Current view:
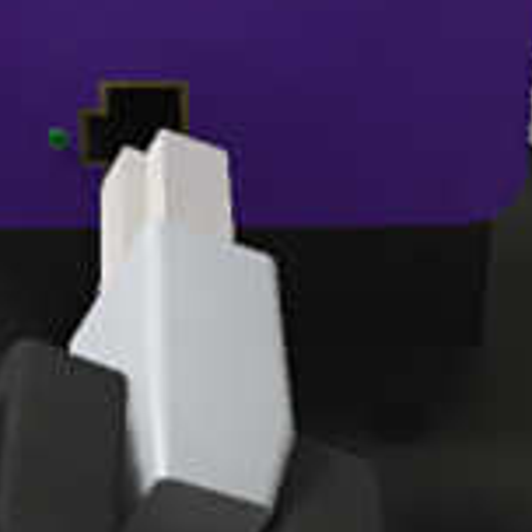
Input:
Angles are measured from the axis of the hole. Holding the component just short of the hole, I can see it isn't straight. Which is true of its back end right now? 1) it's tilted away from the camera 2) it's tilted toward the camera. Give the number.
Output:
1
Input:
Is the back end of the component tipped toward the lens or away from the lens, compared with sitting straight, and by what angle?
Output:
Away from the lens, 3°
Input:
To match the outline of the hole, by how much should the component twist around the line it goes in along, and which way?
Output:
Anticlockwise, 27°.
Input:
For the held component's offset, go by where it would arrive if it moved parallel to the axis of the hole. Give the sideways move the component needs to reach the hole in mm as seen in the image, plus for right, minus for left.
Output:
-2.3 mm
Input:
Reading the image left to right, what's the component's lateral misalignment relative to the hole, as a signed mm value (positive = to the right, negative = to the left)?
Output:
+2.3 mm
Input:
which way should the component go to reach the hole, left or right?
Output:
left
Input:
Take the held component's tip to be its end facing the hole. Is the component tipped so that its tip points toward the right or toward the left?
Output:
Its tip points toward the left.
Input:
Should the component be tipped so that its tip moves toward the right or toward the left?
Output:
Its tip should move toward the right.
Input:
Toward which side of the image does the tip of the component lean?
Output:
Left
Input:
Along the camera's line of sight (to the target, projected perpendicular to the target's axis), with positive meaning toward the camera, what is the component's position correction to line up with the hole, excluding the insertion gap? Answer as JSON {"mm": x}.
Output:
{"mm": -1.9}
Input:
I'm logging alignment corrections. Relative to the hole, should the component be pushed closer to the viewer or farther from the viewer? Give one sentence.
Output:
It should be pushed farther from the viewer.
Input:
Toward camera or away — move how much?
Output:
1.9 mm away from the camera.
